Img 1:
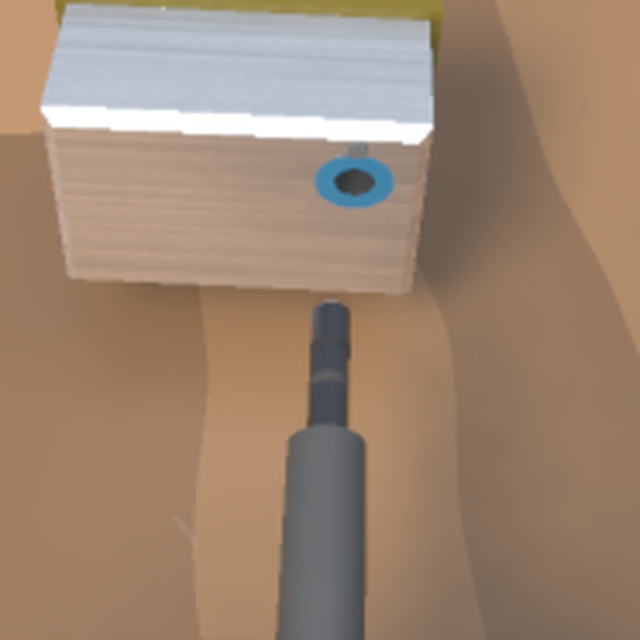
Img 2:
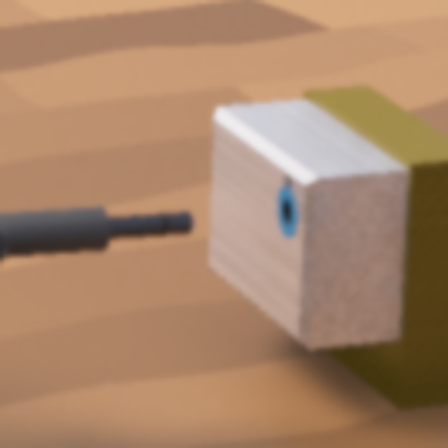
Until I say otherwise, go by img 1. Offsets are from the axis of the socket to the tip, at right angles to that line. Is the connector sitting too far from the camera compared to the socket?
Yes
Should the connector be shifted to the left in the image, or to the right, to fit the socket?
It should be shifted to the right.
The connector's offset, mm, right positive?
-2 mm
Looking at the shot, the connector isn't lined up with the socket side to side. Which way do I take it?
Right
